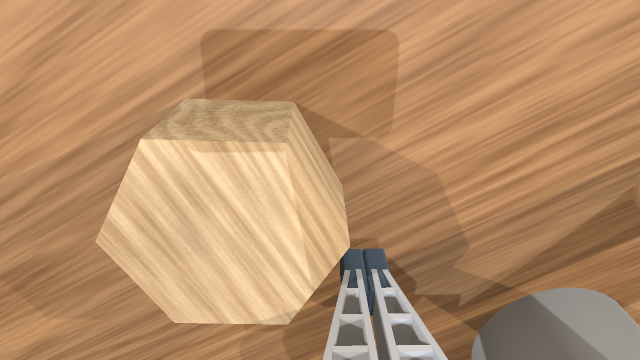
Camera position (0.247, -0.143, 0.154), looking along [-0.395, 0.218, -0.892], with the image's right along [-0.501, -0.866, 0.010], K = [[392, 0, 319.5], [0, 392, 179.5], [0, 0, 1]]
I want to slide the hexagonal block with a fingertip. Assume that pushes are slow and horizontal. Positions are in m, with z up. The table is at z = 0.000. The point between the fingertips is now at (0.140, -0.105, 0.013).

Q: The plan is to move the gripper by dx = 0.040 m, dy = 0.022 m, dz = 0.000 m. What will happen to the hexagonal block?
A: It slides along with almost no turn.

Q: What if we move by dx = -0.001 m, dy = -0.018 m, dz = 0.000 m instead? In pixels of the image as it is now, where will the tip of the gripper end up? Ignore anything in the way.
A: (399, 245)

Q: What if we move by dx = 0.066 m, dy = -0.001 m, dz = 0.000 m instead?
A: (284, 142)
